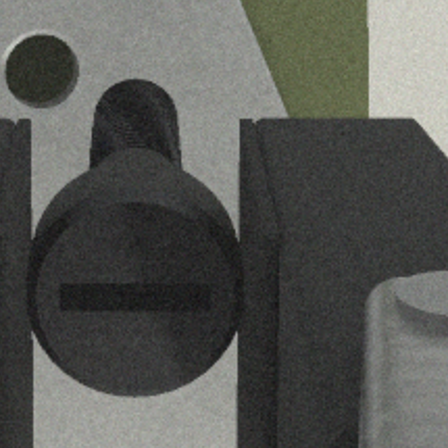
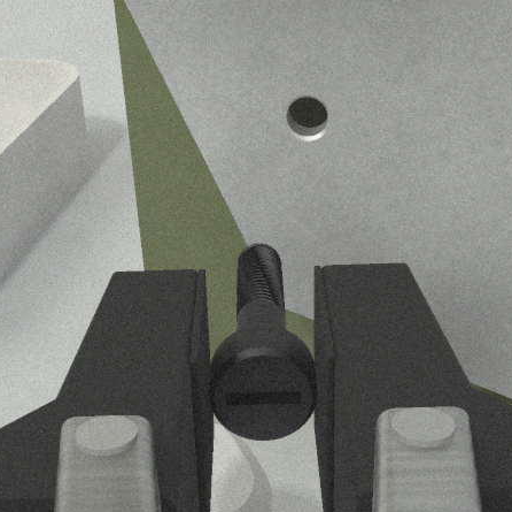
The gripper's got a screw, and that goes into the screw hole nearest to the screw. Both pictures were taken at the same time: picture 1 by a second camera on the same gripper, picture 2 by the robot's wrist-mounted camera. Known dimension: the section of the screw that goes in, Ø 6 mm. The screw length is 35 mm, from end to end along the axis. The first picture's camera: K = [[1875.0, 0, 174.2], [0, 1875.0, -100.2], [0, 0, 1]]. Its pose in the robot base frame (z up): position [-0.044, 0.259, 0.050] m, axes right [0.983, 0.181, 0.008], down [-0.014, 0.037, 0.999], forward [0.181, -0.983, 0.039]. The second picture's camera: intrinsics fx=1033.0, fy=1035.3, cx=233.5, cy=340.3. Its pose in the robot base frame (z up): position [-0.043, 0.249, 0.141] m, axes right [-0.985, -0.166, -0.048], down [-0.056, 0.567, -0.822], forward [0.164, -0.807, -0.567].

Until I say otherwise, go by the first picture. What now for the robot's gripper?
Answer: Tilt the screw's rear end 9 degrees right and 7 degrees up in the image, pivoting on its tip. Move the screw 1.7 mm left and 2.3 mm down in the image. Then slide it straight in.
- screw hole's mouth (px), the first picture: [42, 72]
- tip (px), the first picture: [135, 118]
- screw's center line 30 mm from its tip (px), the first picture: [135, 265]
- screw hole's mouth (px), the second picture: [306, 118]
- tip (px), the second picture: [259, 262]
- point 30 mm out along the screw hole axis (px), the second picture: [284, 200]
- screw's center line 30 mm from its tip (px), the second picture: [262, 375]
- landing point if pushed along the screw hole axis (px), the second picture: [296, 131]
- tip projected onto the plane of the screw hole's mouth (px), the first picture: [60, 46]
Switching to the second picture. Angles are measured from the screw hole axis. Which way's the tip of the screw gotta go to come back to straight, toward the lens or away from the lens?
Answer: Toward
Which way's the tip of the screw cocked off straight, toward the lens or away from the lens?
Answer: Away
